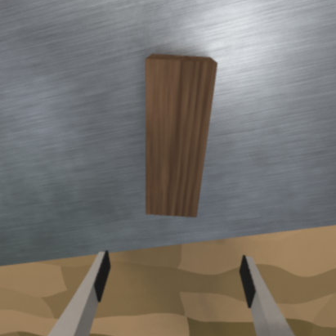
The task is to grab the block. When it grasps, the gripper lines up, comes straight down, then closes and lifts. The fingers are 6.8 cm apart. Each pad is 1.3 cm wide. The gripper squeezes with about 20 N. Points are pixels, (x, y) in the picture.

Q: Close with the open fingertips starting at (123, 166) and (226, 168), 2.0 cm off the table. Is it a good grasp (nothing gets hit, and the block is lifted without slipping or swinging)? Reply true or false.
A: true
